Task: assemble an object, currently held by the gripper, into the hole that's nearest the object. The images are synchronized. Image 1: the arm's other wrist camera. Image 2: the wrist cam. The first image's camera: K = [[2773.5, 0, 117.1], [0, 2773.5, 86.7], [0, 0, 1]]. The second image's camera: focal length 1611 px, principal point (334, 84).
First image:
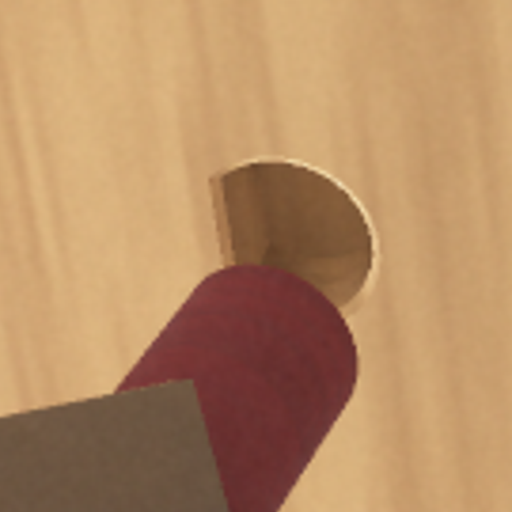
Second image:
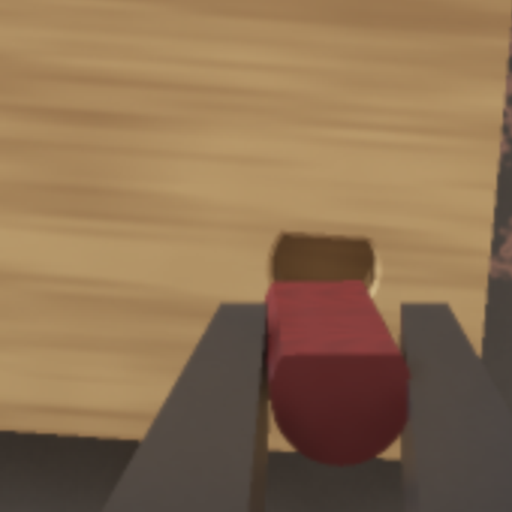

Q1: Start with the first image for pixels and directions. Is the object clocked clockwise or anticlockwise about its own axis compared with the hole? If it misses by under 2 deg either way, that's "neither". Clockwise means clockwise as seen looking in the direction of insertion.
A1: Anticlockwise

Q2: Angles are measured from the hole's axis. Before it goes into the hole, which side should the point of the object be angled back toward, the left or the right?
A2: It should be angled back toward the left.
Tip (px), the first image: (266, 349)
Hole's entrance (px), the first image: (280, 247)
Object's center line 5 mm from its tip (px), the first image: (235, 393)
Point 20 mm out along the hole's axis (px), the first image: (199, 429)
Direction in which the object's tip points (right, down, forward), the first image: [0.39, -0.40, 0.83]
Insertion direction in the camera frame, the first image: [0.27, -0.45, 0.85]
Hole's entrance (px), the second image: (323, 268)
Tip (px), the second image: (317, 312)
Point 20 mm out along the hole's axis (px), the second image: (322, 321)
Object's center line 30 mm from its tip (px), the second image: (335, 372)
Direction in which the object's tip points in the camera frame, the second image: [-0.06, -0.02, 1.00]
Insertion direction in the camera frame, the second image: [0.00, -0.14, 0.99]
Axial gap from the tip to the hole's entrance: 11 mm
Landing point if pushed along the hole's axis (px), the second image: (318, 283)
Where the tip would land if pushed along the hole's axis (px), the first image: (307, 253)

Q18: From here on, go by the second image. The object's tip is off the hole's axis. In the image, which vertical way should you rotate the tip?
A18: Up

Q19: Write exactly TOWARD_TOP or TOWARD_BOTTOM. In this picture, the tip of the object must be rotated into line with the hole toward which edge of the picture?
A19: TOWARD_TOP
